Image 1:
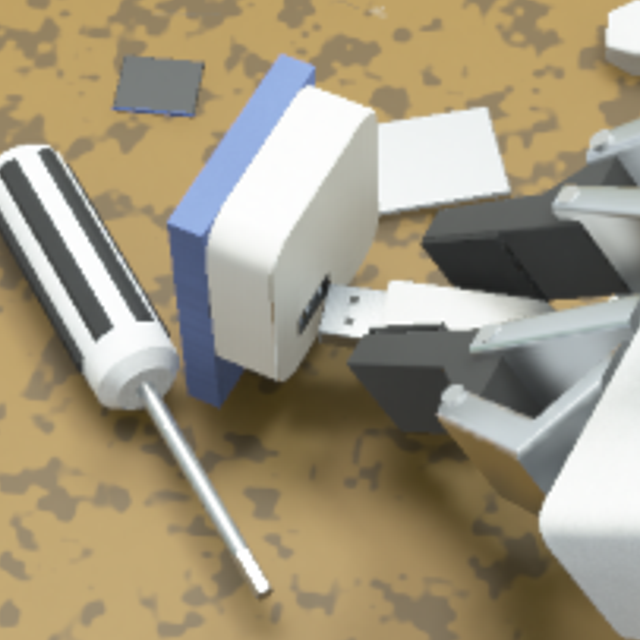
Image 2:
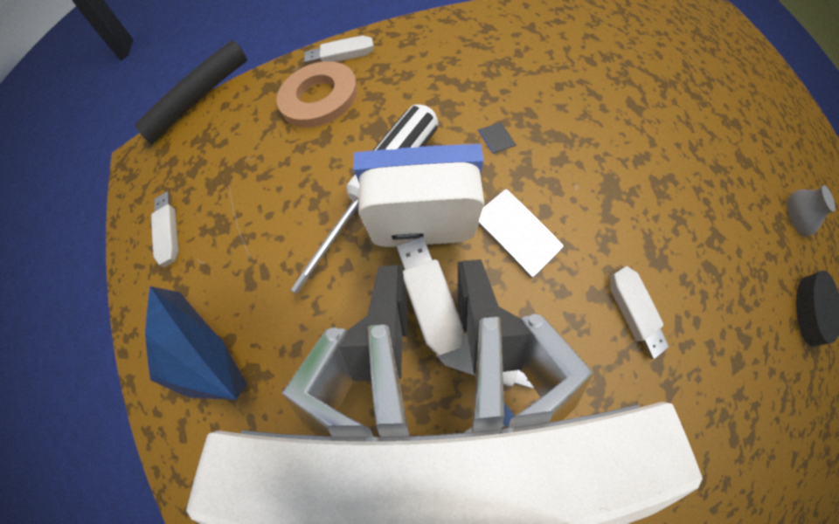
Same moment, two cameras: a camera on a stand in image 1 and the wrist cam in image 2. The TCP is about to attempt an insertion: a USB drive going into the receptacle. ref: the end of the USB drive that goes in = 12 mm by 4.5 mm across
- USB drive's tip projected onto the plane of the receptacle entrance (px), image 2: (409, 238)
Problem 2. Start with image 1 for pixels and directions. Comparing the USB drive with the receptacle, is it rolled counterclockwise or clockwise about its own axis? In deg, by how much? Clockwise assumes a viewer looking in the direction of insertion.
Counterclockwise, 0.7°
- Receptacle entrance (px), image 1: (314, 304)
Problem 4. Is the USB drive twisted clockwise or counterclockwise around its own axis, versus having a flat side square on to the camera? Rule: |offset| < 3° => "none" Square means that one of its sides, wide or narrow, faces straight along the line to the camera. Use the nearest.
Clockwise
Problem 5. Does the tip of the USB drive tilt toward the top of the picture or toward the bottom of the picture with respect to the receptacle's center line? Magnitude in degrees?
Down, 14.0°
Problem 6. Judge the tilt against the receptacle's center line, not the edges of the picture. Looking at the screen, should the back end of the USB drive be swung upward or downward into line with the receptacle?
downward
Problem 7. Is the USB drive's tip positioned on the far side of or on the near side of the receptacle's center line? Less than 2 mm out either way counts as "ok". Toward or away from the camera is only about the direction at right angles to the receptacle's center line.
Far side
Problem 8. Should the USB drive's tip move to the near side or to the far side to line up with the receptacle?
Near side
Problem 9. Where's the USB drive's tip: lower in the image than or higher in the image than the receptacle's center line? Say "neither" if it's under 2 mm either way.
neither
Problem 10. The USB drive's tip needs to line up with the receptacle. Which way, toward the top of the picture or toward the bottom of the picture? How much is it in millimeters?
Up, 1.0 mm
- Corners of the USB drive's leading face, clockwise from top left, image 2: (396, 245), (423, 236), (423, 239), (397, 249)
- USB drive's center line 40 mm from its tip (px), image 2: (442, 330)
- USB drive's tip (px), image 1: (324, 313)
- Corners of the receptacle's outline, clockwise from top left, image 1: (328, 273), (329, 288), (300, 334), (299, 319)
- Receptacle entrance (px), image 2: (407, 236)
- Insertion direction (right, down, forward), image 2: [-0.06, -0.96, 0.29]
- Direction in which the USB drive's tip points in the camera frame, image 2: [-0.33, -0.90, 0.29]
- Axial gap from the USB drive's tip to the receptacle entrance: 1.8 mm
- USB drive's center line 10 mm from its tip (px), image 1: (373, 320)
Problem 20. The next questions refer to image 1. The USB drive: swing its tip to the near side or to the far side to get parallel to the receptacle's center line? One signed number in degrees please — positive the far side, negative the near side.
8.2
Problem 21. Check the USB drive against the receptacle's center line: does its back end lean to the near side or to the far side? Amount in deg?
Far side, 8.2°
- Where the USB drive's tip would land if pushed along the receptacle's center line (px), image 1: (316, 310)
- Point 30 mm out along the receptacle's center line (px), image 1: (450, 358)
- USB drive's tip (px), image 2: (410, 242)
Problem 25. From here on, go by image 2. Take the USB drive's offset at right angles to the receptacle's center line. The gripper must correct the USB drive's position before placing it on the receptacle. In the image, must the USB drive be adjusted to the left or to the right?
To the left
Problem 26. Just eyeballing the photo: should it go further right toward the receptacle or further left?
It should go further left.
